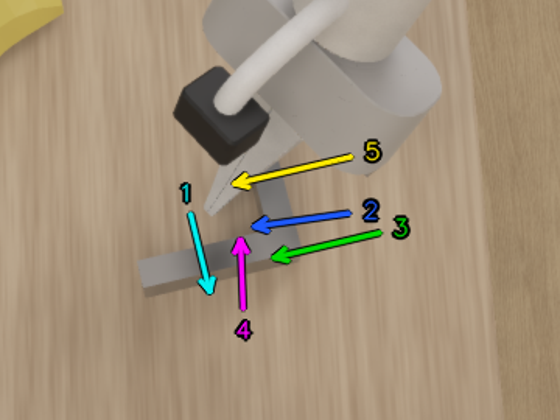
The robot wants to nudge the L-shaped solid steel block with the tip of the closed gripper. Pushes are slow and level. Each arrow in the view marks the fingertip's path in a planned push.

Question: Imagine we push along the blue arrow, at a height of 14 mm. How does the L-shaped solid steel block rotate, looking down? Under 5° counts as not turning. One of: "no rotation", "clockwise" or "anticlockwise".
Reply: no rotation
